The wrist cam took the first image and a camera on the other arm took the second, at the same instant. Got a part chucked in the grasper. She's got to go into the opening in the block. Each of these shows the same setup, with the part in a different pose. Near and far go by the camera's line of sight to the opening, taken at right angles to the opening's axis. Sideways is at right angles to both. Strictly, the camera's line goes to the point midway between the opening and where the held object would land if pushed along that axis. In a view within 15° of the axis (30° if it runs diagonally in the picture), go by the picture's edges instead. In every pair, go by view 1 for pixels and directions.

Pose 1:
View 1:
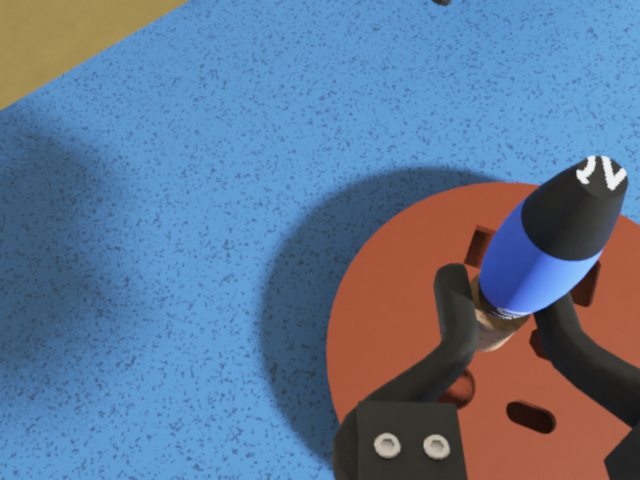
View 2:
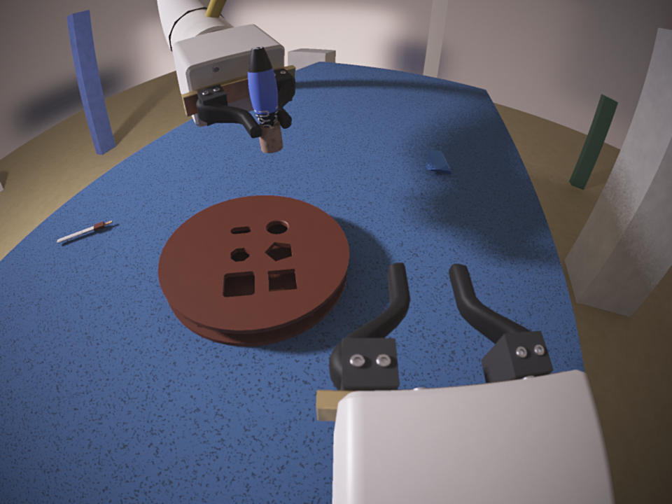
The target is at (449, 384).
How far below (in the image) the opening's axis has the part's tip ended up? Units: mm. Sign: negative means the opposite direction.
-0.2
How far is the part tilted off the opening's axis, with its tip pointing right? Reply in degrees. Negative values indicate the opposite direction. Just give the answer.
-6
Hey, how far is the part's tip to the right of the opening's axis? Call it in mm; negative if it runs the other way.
-0.2
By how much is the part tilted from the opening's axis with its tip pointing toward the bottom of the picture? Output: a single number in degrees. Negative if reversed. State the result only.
-1
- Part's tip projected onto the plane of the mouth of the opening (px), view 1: (448, 384)
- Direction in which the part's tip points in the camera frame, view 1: [-0.01, 0.44, 0.90]
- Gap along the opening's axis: 67.3 mm

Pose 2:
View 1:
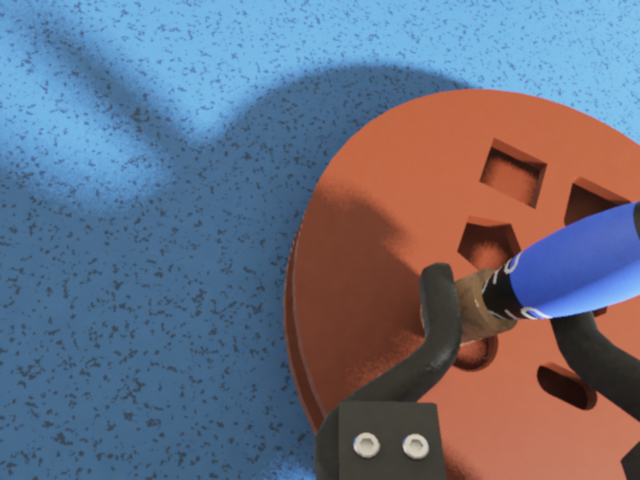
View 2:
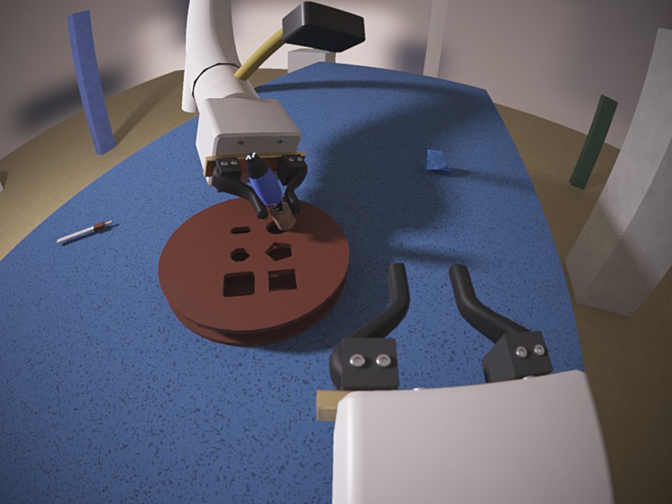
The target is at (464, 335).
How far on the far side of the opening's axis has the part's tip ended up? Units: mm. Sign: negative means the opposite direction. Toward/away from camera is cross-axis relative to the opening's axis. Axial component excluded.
-4.2
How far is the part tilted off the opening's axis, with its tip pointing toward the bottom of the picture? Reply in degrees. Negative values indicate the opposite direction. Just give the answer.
-12
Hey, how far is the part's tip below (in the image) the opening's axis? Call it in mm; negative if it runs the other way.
-6.5
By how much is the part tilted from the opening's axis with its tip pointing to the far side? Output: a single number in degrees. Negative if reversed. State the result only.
-17
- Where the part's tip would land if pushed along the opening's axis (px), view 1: (437, 322)
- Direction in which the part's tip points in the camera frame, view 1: [-0.54, 0.37, 0.76]
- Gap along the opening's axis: 2.6 mm

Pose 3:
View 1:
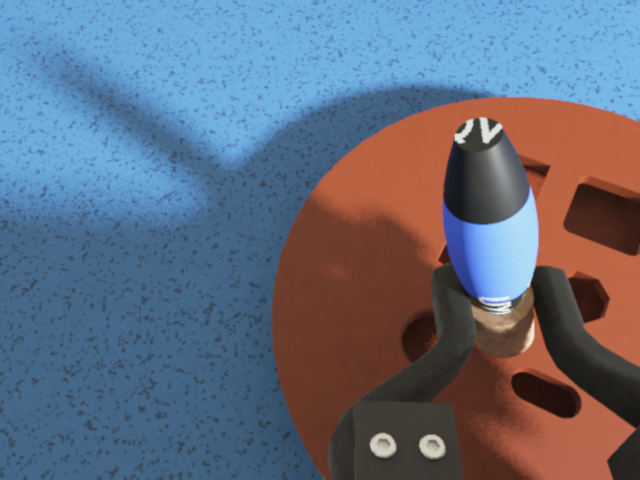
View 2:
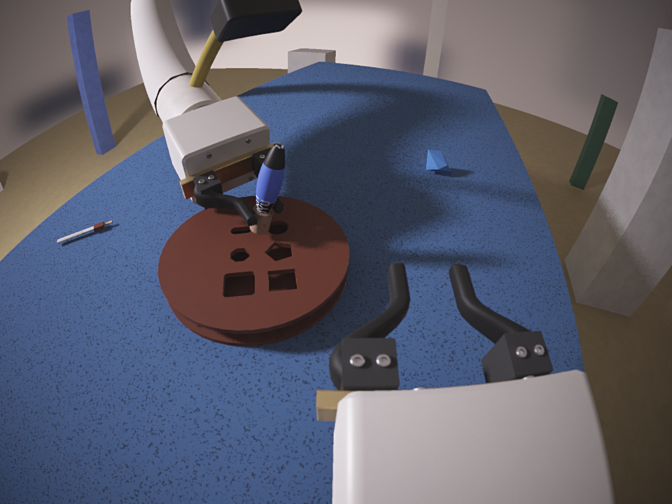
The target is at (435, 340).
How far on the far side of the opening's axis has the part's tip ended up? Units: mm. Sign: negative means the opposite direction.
8.0
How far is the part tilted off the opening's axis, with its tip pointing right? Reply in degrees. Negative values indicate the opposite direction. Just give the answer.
16
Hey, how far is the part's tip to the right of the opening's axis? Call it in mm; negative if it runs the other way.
13.7
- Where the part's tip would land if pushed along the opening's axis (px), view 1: (497, 339)
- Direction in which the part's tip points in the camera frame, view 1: [0.30, 0.57, 0.77]
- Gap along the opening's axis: 5.7 mm
